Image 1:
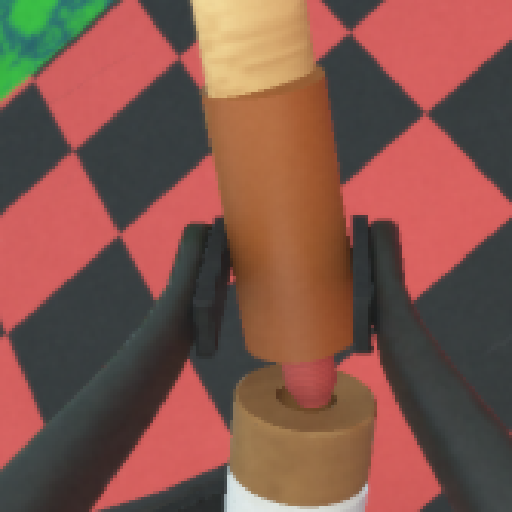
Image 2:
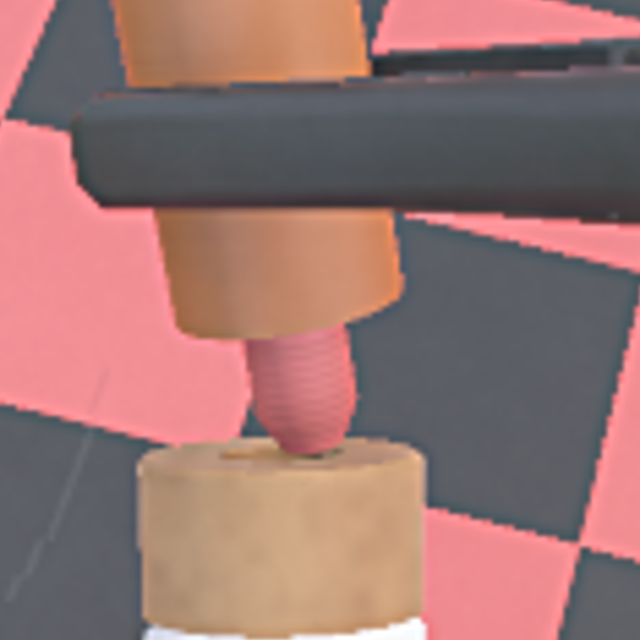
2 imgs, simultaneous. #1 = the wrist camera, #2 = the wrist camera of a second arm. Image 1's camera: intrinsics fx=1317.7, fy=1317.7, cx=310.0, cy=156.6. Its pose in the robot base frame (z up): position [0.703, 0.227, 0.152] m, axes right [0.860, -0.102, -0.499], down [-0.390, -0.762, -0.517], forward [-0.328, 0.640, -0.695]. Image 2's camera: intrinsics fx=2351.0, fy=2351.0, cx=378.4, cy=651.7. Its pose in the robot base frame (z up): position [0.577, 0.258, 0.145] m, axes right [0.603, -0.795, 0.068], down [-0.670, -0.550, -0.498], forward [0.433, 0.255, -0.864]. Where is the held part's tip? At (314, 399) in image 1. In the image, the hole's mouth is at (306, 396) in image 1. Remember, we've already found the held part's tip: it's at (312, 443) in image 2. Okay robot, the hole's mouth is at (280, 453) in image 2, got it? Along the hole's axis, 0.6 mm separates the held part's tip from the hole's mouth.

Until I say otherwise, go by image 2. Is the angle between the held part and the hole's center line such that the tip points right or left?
Right
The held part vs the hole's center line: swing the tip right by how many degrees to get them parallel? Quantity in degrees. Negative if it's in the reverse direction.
-8
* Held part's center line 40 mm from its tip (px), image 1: (260, 69)
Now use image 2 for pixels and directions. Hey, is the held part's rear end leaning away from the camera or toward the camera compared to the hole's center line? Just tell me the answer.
Toward
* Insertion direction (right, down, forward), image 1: [-0.09, 0.94, 0.33]
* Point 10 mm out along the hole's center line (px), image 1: (314, 319)
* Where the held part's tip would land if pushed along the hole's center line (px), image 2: (312, 453)
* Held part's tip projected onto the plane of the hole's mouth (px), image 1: (313, 404)
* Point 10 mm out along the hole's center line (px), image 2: (276, 282)
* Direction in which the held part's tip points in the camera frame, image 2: [0.15, 0.91, 0.39]
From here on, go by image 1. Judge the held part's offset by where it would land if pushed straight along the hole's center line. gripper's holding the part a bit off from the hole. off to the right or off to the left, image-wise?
to the right
